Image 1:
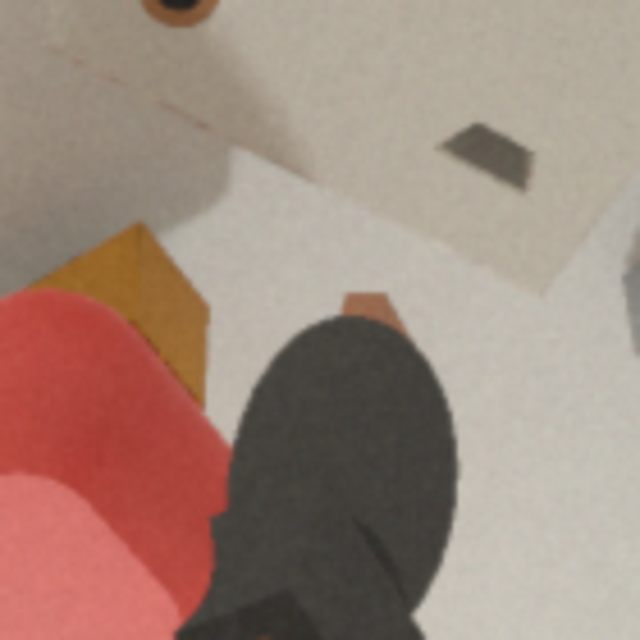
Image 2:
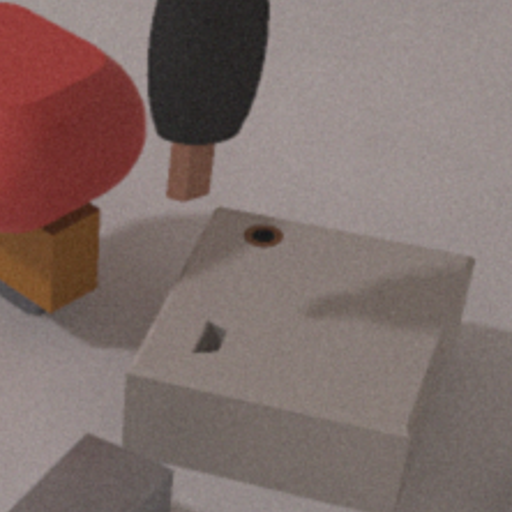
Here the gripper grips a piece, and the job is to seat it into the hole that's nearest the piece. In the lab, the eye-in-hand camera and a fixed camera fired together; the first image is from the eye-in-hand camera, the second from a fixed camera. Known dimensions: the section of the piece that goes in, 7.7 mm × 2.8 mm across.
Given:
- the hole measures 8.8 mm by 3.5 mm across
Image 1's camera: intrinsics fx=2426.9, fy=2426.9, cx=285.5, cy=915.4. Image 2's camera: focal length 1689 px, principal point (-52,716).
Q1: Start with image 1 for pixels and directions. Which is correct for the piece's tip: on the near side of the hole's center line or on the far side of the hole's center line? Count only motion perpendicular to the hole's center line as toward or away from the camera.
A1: far side
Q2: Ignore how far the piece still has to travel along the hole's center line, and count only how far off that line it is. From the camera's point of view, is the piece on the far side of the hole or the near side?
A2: The far side
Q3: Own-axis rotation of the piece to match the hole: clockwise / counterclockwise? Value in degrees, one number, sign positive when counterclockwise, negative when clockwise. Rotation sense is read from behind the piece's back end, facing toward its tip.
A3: +30.1
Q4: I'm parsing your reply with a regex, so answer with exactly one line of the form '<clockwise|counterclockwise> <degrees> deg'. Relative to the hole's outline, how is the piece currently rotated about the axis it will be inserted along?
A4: clockwise 30.1 deg
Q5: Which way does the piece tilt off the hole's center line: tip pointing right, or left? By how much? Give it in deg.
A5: right, 8.4 degrees
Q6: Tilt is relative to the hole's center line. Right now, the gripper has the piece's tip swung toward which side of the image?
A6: Right
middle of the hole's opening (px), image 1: (494,155)
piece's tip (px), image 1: (385,324)
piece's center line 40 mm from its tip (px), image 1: (307,627)
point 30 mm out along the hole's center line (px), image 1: (515,366)
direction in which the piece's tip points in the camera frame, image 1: [0.16, -0.68, 0.72]
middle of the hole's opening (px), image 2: (212,337)
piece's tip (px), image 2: (190,195)
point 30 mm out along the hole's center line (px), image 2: (229,169)
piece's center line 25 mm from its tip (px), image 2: (209,28)
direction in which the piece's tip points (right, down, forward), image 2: [-0.02, 0.76, 0.65]
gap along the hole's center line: 20.1 mm
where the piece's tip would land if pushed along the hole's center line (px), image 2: (181,304)
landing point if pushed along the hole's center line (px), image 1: (380,187)
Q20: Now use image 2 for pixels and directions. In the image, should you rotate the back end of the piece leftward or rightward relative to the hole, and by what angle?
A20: Leftward, 1.5°
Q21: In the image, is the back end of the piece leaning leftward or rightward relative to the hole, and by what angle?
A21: Rightward, 1.5°
